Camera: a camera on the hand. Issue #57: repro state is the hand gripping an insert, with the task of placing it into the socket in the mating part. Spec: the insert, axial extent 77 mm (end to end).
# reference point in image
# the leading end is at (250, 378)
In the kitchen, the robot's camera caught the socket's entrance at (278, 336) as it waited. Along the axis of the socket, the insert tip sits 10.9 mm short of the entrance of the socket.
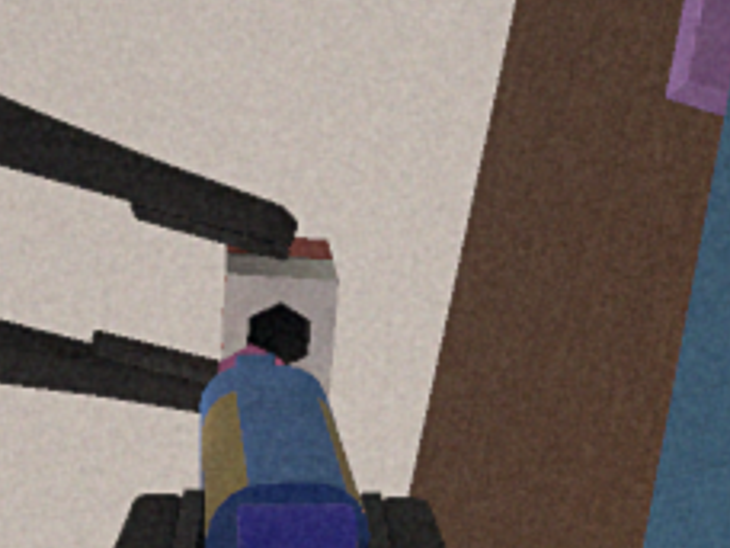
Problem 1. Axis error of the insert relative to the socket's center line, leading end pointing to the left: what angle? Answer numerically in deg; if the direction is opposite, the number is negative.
2
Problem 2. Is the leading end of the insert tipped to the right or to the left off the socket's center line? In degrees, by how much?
Left, 2 deg
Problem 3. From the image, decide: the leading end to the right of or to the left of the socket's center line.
Left
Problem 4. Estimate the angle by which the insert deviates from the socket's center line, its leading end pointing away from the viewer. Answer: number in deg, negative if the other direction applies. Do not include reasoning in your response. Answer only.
1
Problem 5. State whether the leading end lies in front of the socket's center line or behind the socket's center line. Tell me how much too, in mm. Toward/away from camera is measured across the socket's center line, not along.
Behind, 2.0 mm
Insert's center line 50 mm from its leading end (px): (278, 534)
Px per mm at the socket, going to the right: 7.4
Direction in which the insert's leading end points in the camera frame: [-0.13, -0.34, 0.93]
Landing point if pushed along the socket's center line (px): (250, 352)
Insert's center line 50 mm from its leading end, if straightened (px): (255, 545)
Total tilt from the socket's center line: 3 deg
